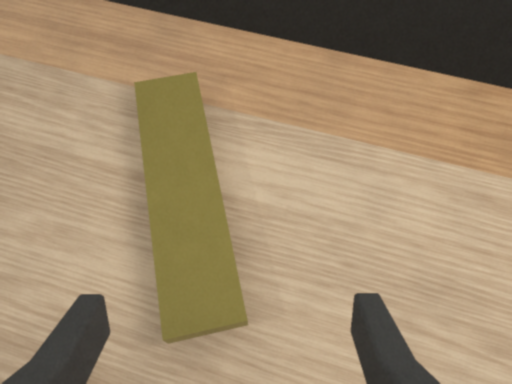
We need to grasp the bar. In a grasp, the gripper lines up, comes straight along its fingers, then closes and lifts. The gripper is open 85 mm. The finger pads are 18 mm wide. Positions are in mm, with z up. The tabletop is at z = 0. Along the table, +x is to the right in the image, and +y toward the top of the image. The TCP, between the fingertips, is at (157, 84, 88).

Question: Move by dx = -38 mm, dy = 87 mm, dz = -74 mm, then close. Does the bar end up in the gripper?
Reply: Yes.

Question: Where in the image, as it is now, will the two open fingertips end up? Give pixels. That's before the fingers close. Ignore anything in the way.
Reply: (109, 192) and (249, 191)

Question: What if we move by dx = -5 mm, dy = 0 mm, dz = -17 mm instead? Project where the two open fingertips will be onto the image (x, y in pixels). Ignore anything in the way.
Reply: (110, 323) and (331, 322)

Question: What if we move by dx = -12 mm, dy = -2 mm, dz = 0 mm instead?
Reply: (70, 321) and (316, 320)

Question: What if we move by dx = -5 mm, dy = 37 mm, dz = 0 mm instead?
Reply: (109, 216) and (327, 215)

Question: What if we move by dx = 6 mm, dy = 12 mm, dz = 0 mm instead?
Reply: (128, 280) and (363, 279)

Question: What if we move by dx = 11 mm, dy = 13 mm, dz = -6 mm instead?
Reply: (147, 283) and (373, 282)

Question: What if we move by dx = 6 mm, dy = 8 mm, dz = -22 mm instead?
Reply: (144, 304) and (354, 303)

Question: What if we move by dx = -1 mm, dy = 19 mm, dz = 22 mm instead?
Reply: (90, 241) and (355, 240)

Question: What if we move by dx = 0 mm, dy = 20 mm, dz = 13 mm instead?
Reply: (105, 246) and (353, 245)
